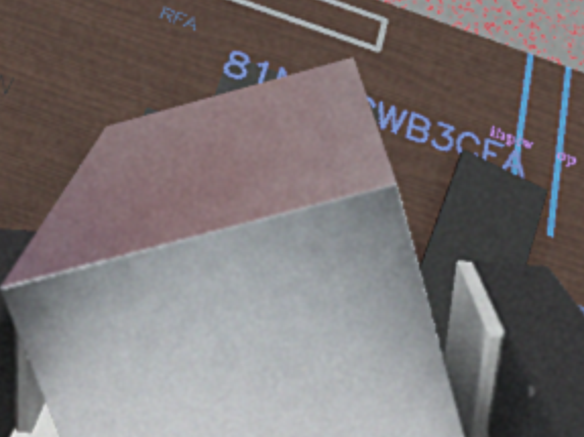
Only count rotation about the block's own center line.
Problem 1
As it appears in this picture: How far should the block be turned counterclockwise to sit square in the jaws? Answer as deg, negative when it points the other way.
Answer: -20
